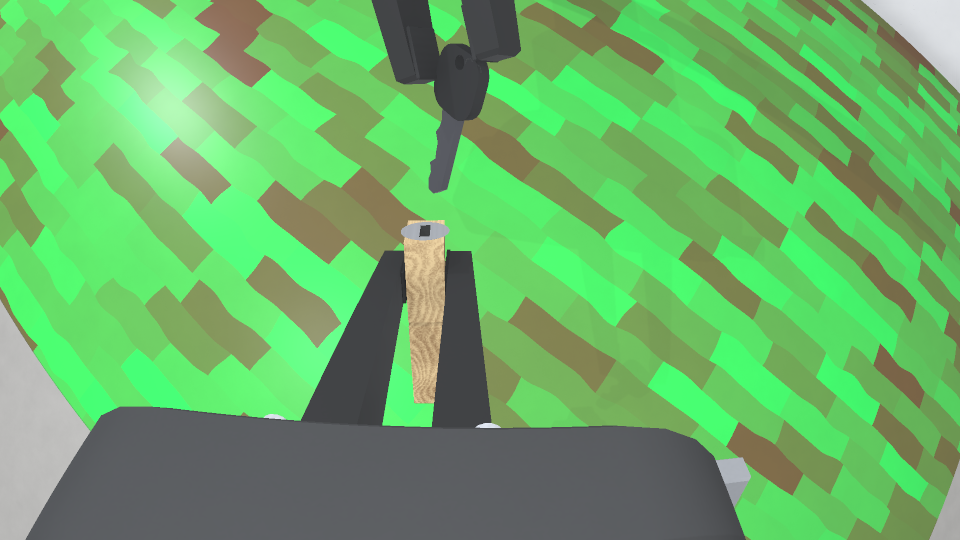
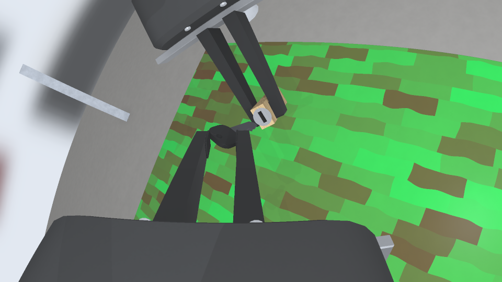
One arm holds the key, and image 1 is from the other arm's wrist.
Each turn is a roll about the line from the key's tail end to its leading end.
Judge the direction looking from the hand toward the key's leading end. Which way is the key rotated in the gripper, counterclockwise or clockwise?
clockwise

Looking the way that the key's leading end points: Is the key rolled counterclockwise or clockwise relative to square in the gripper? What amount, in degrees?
clockwise, 27°
